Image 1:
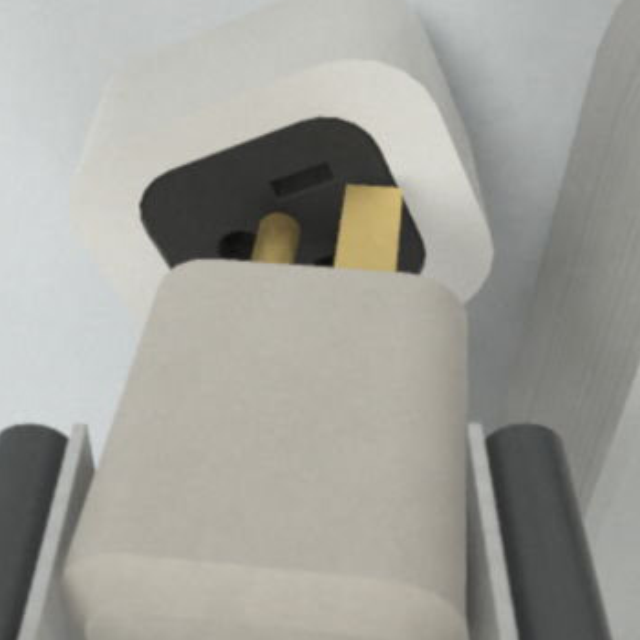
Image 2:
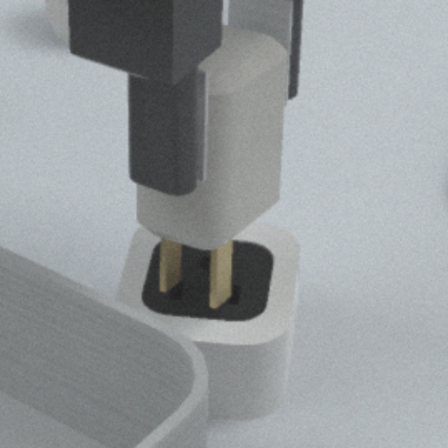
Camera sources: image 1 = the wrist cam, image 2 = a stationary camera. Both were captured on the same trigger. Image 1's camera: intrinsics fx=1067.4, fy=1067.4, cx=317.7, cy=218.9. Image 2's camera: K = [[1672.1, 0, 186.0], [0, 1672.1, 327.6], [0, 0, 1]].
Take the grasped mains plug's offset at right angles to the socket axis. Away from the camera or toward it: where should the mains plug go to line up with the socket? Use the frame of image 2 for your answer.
Away from it
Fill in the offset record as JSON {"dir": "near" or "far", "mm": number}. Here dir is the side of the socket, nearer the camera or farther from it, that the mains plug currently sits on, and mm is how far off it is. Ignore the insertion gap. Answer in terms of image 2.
{"dir": "near", "mm": 6.0}
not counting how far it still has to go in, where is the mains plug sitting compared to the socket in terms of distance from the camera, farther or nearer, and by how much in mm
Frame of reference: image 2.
nearer, 6.0 mm
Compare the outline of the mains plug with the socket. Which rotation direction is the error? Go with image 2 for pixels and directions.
Clockwise
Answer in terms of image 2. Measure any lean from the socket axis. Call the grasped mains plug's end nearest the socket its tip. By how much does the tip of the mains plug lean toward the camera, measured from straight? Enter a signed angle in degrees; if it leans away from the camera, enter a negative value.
7°
